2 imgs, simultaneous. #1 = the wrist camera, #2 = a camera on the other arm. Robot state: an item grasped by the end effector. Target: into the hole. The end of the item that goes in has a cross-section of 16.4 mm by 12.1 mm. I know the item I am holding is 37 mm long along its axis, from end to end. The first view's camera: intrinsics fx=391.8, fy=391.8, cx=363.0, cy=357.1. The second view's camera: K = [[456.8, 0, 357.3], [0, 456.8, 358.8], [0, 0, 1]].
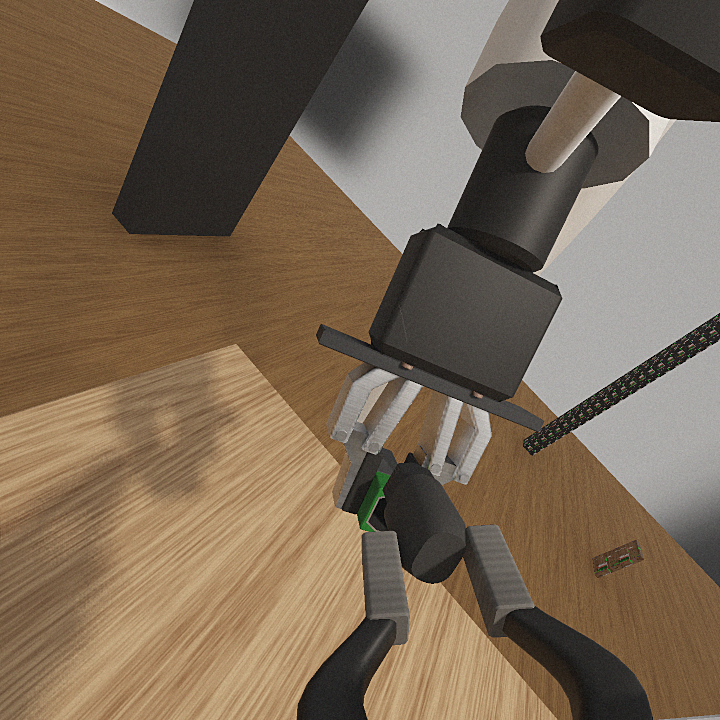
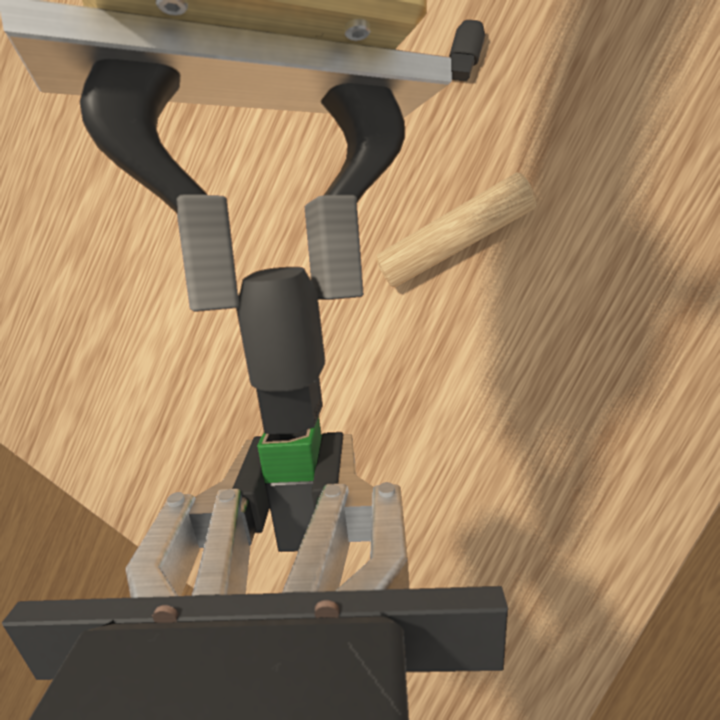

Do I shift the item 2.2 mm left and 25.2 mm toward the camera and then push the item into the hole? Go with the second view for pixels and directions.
Not yet. That move goes the wrong way. Turn the item 4 degrees counterclockwise, as seen from its tail end. Shift the item 2.2 mm left and 25.2 mm away from the camera. Then slide it straight in.
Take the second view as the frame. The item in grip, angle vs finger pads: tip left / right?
Right
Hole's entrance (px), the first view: (387, 514)
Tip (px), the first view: (404, 482)
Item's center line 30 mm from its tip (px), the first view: (430, 540)
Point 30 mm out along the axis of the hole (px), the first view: (405, 569)
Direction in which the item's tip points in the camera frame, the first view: [-0.15, -0.25, 0.96]
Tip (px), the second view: (296, 417)
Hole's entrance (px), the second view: (289, 427)
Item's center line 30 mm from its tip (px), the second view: (279, 304)
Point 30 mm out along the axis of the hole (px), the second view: (275, 338)
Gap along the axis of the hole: 16.3 mm
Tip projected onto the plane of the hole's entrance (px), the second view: (304, 470)
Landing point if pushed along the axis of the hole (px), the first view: (393, 459)
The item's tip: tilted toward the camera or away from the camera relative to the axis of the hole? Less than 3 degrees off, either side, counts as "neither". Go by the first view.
neither
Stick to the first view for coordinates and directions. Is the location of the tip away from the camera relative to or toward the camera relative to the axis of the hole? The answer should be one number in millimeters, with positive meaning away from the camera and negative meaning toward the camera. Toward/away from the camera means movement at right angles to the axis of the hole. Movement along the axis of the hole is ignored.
-23.0
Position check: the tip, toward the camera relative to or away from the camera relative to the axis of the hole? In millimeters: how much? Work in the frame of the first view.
Toward, 23.0 mm
